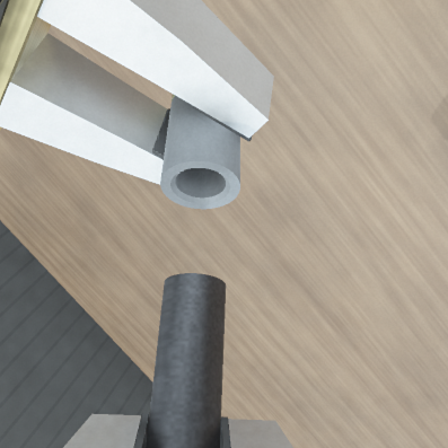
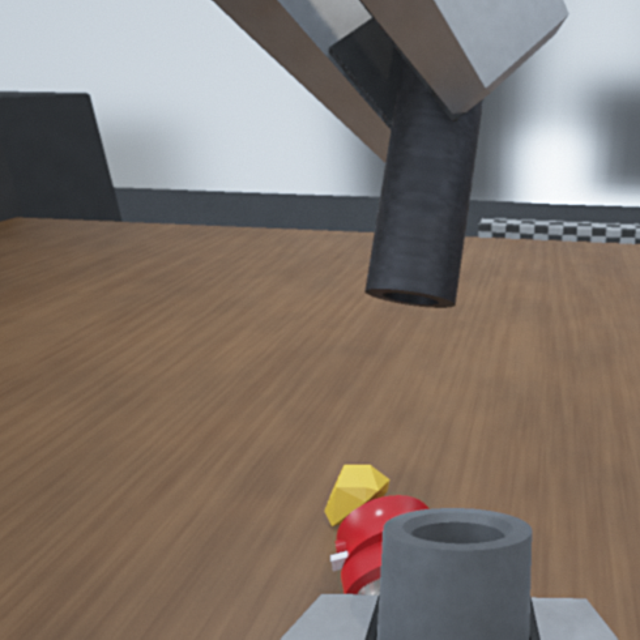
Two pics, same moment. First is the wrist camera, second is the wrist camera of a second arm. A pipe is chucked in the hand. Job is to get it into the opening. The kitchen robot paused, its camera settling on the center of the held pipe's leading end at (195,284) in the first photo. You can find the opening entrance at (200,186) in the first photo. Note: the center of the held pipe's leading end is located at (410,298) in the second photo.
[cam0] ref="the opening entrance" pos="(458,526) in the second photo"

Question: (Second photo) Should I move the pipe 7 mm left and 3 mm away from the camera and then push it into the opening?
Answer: No. That move goes the wrong way. Tilt the pipe's tail end 5° left and 2° toward the camera, pivoting on its tip. Shift the pipe 7 mm right and 3 mm away from the camera. Then slide it straight in.
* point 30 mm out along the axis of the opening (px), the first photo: (191,315)
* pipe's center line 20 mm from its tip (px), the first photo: (185,409)
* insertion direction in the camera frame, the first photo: [0.01, -0.78, 0.63]
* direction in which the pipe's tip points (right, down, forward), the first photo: [0.03, -0.83, 0.55]
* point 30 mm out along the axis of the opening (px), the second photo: (468,284)
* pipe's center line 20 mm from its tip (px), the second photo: (433,144)
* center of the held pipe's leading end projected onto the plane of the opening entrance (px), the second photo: (398,533)
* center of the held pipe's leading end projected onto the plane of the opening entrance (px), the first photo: (203,165)
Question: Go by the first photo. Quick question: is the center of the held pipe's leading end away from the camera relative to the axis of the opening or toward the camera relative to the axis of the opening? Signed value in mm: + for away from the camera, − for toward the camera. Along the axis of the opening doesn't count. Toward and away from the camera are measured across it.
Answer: -8
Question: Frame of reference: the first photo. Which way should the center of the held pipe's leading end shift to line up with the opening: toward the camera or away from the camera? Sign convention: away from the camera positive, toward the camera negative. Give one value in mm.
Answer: 8
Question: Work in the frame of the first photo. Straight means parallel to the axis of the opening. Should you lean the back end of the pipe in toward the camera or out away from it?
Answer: toward
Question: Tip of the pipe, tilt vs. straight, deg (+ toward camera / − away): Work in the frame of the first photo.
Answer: 6°
